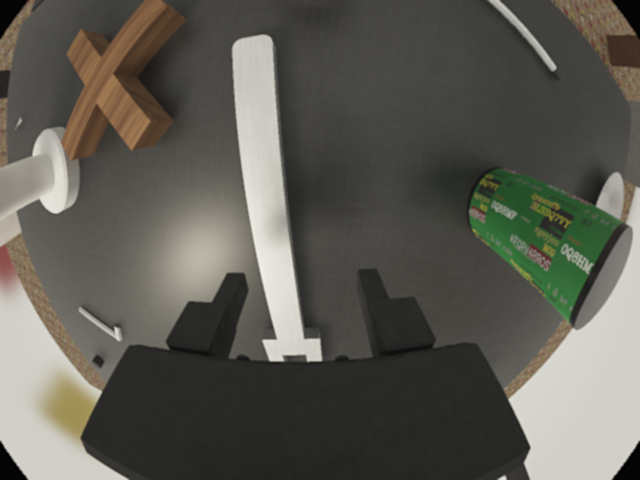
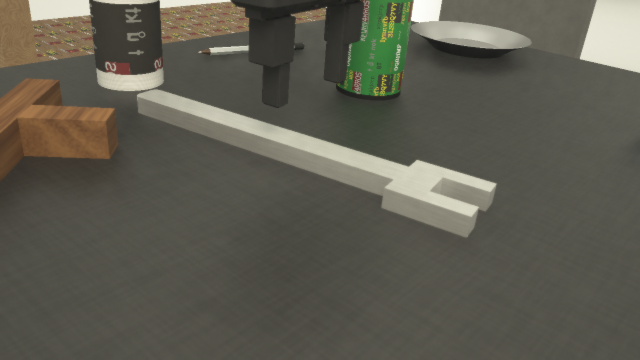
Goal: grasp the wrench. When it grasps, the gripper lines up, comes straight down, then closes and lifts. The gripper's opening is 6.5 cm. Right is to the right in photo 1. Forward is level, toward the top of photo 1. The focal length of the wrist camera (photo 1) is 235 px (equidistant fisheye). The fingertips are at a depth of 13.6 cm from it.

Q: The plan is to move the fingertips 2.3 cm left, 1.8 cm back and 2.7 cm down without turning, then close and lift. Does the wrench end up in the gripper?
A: No.

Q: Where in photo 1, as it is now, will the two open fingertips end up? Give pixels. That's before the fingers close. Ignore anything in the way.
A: [231, 278] and [317, 277]

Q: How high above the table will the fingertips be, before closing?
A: 1.7 cm
